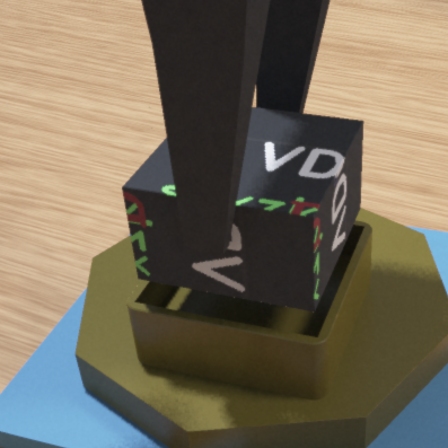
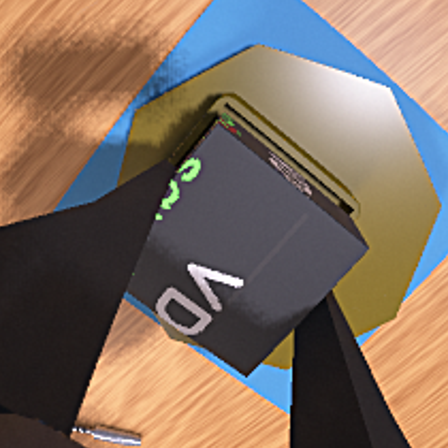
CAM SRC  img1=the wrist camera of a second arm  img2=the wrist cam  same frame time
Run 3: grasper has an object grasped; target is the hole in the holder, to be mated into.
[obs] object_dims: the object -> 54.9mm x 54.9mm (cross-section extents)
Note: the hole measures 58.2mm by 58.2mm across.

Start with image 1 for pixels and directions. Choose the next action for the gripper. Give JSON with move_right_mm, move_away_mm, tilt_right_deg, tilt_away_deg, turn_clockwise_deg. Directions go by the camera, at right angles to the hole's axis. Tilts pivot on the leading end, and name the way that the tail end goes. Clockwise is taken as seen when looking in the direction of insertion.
{"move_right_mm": -0.2, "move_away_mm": 0.4, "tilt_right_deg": 0, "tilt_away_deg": 0, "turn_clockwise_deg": 0}
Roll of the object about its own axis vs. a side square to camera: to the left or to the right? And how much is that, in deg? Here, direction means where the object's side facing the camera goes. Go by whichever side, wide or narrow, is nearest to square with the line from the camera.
Left, 22 deg
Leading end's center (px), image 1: [255, 242]
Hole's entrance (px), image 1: [255, 262]
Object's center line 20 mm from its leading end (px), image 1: [251, 188]
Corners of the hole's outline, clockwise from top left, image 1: [206, 201], [364, 226], [317, 337], [134, 302]
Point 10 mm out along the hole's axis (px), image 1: [254, 236]
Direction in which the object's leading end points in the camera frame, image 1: [0.03, 0.79, 0.61]
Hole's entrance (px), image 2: [238, 220]
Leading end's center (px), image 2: [236, 227]
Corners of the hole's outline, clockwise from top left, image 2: [226, 102], [354, 209], [249, 325], [124, 231]
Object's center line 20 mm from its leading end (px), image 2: [234, 246]
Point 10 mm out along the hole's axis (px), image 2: [237, 228]
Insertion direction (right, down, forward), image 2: [-0.02, -0.32, 0.95]
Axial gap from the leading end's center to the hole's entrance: 8.1 mm
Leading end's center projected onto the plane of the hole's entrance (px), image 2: [236, 220]
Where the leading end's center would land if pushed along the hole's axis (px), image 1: [256, 262]
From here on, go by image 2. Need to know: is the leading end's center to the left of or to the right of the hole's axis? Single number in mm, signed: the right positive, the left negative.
-0.5
